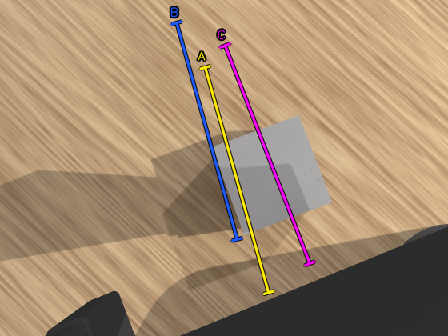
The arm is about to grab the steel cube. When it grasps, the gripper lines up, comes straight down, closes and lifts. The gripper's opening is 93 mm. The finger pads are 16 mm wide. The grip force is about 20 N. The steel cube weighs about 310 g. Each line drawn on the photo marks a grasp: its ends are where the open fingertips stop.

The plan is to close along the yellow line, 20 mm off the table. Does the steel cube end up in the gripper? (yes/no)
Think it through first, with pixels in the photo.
Open fingertips: (205, 67) and (268, 292)
Way in: clear.
The fingers overlap it by 14 mm from their tips.
Width at the pads: 33 mm
Once gripped, the pads press on it head-on.
Weight: about 310 g
Center of mass: (268, 176), 13 mm horizontally from the middle of where it's gripped
The pads can hold that.
Answer: yes
